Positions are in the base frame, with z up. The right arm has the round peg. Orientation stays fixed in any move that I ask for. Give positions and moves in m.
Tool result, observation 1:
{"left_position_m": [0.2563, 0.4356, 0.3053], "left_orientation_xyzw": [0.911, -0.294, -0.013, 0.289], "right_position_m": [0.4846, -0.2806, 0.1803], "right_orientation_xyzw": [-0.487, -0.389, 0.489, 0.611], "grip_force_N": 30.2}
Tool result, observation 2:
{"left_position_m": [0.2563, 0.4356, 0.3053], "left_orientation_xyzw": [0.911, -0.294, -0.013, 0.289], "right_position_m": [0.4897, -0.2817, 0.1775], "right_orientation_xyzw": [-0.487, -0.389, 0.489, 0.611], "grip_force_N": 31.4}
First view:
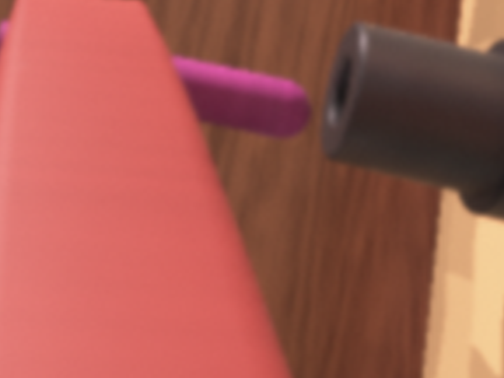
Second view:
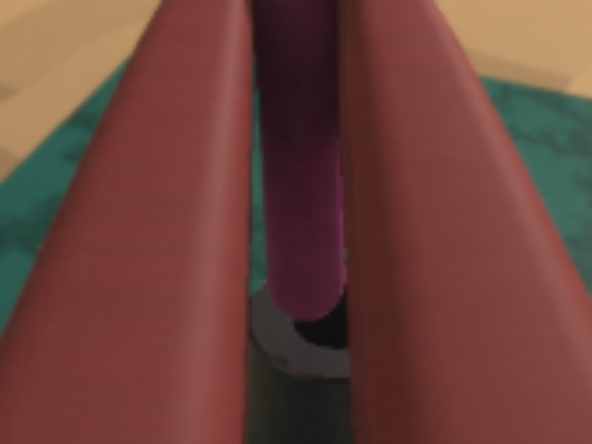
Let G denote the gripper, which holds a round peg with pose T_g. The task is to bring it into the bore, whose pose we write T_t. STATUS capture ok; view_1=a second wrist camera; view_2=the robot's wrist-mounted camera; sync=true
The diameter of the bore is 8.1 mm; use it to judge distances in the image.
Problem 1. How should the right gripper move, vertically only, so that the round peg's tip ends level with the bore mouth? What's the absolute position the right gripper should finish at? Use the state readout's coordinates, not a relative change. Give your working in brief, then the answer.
Now at [0.4897, -0.2817, 0.1775]
Move by [0.0000, 0.0000, -0.0028]
x: 0.4897 + 0.0000 = 0.4897
y: -0.2817 + 0.0000 = -0.2817
z: 0.1775 - 0.0028 = 0.1747
So: [0.4897, -0.2817, 0.1747]
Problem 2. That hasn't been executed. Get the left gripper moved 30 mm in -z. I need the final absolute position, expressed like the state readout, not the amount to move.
[0.2563, 0.4356, 0.2753]
